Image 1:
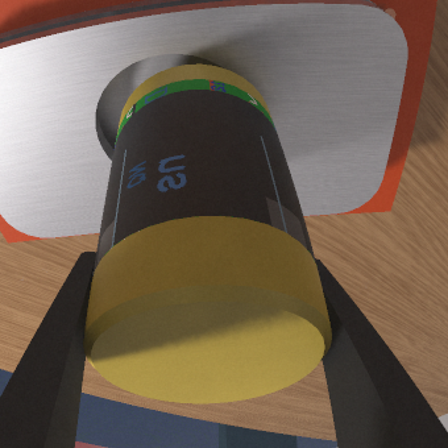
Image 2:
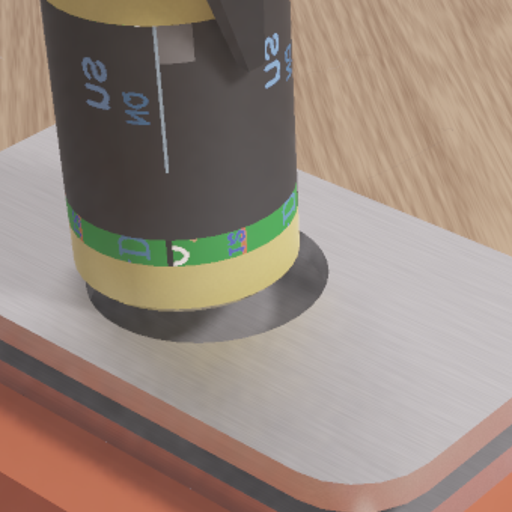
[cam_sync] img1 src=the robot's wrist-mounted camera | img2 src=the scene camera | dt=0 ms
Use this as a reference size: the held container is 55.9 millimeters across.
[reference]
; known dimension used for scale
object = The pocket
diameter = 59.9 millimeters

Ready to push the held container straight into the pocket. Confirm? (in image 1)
No. Shift the held container 7.7 mm left. Then push it straight in.
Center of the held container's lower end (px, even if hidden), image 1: (195, 130)
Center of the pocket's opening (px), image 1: (174, 127)
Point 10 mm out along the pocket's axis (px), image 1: (174, 142)
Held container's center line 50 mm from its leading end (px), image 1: (202, 228)
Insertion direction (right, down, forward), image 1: [0.05, -0.79, 0.62]
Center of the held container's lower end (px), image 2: (187, 253)
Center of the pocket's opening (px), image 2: (207, 273)
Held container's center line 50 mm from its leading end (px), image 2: (171, 68)
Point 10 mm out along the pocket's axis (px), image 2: (205, 239)
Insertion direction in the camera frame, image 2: [0.02, 0.79, 0.61]
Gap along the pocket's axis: 2.4 mm
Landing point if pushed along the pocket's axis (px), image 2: (188, 261)
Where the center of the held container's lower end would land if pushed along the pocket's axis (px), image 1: (195, 127)
